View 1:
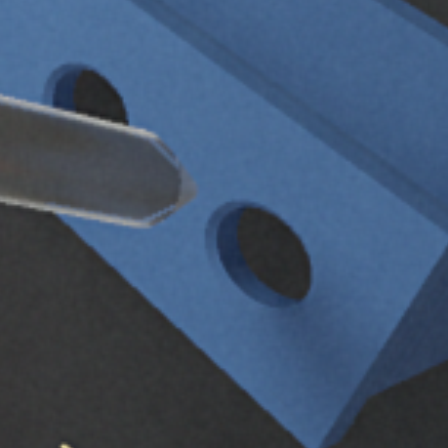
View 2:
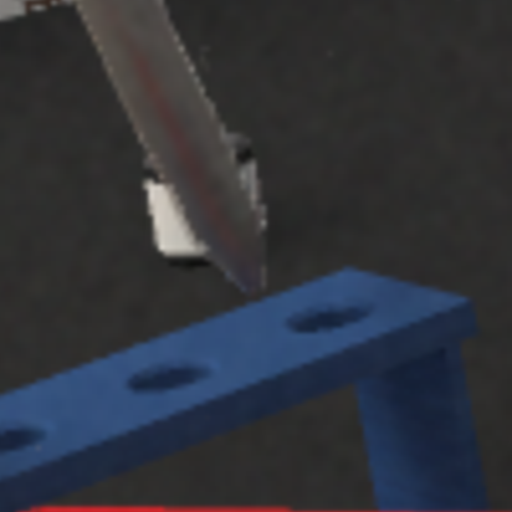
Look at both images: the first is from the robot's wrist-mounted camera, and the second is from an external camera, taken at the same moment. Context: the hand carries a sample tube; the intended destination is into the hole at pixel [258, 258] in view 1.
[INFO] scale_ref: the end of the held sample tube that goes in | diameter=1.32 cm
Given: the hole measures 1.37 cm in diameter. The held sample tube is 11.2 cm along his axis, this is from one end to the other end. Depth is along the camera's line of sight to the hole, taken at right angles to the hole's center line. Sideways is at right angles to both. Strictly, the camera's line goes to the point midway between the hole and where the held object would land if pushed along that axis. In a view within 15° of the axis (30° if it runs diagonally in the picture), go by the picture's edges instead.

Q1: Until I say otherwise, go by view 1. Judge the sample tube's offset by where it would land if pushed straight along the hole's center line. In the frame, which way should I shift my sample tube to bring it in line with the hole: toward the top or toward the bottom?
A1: bottom
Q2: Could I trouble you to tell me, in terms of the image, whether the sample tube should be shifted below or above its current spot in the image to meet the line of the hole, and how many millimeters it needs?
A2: Below, 11 mm
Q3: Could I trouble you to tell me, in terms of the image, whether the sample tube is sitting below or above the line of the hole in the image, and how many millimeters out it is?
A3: Above, 11 mm
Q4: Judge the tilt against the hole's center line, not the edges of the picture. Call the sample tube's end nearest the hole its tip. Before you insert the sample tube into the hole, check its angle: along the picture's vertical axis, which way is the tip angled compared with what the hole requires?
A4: Down
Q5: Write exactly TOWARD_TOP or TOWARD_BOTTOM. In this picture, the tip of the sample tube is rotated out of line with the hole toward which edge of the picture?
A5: TOWARD_BOTTOM
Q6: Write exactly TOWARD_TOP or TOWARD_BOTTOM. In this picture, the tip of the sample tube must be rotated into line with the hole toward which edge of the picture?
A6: TOWARD_TOP
